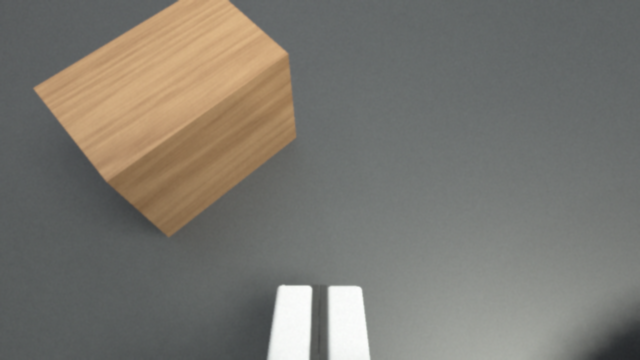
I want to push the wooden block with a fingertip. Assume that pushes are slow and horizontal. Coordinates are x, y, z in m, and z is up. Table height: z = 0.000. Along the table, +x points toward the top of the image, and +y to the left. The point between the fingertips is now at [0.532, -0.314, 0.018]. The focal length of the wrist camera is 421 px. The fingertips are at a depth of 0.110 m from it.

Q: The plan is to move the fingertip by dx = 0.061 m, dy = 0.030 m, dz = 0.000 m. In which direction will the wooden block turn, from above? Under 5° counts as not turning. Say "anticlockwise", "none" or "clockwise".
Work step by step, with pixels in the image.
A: The push goes from [319, 312] to [226, 115].
In the image, it goes mostly up.
The center of mass is at [187, 117]. Projected to the push's height, it's at [191, 123].
The push's line passes right of the center of mass.
Pushing up, right of the center of mass, turns it counterclockwise.
Answer: anticlockwise

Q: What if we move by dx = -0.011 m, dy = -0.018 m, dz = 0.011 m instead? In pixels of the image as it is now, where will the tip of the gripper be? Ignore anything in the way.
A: [399, 359]

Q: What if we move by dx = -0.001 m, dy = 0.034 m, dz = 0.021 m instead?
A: [159, 303]

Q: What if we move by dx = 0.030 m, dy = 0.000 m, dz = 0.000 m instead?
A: [319, 206]
